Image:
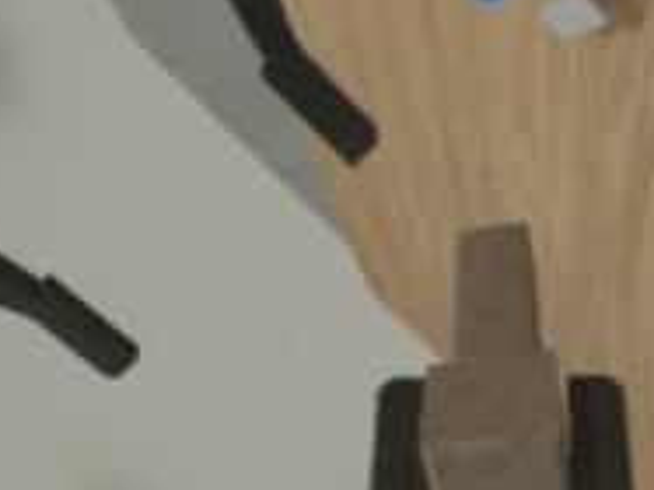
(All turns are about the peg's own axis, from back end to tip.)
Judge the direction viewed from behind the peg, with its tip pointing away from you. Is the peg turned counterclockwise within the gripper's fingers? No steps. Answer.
Yes

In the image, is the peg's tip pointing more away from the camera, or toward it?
Away
